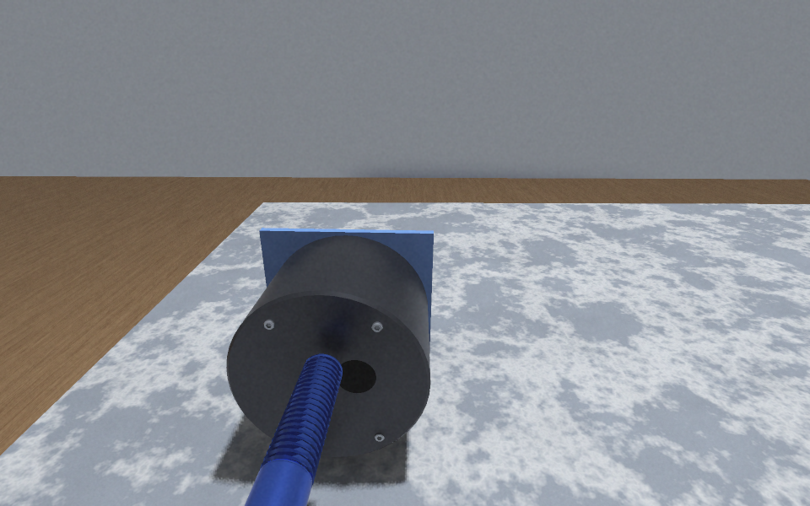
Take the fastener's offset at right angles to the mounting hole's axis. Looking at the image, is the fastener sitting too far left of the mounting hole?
Yes
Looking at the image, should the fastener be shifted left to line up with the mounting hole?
No
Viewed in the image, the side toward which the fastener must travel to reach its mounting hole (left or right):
Right
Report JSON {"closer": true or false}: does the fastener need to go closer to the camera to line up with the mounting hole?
{"closer": false}
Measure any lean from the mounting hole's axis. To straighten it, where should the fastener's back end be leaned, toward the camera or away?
It should be leaned away from the camera.
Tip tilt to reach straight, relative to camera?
2° toward the camera.
